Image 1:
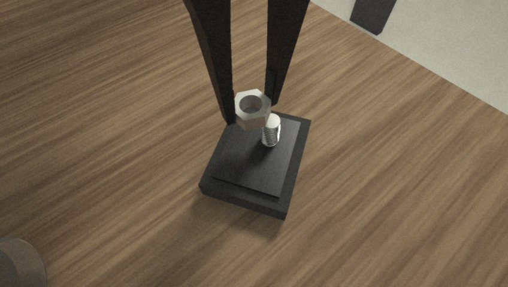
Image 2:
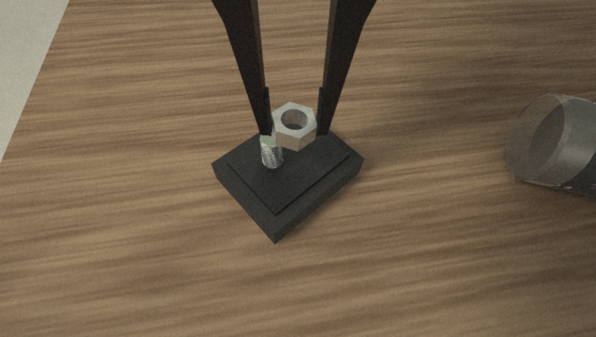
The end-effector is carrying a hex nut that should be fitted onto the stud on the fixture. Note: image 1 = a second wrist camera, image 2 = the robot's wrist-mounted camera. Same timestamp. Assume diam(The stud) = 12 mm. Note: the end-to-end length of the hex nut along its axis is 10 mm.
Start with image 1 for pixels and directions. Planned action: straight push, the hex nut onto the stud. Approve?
No. Swing the hex nut's upper end 3° right, pivoting on its lower end. Move the hex nut 11 mm right and 3 mm away from the camera. Then push it straight on.
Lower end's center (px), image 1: (251, 115)
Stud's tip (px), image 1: (271, 120)
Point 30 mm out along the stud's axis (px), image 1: (273, 84)
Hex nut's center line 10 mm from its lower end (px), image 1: (250, 104)
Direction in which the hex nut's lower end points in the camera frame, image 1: [0.07, 0.50, 0.86]
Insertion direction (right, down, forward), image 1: [0.02, 0.52, 0.85]
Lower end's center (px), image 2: (292, 133)
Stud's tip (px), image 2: (271, 137)
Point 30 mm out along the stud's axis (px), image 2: (268, 93)
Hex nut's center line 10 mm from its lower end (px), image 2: (294, 119)
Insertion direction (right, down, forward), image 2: [-0.03, 0.53, 0.85]
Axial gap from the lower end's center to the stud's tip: 8 mm
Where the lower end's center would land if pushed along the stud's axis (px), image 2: (292, 143)
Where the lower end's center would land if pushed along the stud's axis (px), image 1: (252, 123)
